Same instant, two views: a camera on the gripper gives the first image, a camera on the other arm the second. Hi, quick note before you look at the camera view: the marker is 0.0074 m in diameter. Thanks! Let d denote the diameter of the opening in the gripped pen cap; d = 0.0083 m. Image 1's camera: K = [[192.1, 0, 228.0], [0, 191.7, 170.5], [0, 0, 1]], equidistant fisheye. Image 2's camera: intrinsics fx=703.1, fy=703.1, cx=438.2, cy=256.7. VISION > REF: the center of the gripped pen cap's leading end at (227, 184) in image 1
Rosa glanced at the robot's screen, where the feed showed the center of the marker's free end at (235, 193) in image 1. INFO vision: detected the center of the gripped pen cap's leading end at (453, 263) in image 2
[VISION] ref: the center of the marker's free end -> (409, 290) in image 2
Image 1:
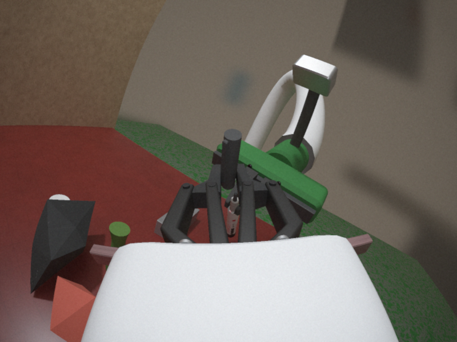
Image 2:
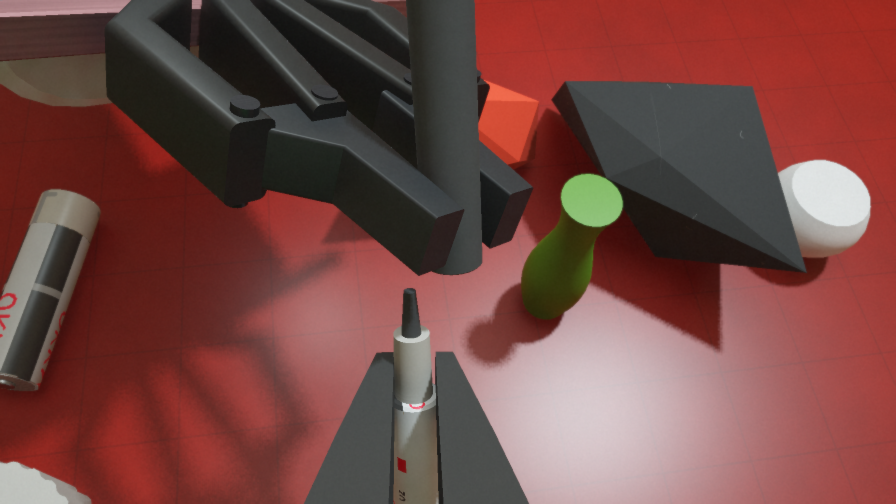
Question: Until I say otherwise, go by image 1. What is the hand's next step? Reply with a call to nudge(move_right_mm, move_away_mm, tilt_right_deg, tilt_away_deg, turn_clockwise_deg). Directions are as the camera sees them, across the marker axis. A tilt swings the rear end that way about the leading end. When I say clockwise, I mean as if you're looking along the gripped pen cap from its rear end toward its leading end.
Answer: nudge(6.6, -4.3, -1, 2, 0)
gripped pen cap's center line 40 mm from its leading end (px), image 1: (231, 145)
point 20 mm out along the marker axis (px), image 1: (237, 177)
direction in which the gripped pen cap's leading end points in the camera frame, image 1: [-0.06, 0.63, 0.77]
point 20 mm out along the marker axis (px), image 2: (405, 184)
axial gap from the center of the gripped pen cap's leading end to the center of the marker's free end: 5.1 mm
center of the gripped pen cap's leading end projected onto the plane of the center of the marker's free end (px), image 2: (453, 288)
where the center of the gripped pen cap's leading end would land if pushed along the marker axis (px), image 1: (227, 188)
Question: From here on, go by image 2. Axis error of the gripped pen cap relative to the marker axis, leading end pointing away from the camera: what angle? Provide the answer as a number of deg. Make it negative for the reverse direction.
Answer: -1
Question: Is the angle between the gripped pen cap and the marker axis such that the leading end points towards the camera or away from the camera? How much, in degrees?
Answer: towards, 1 degree
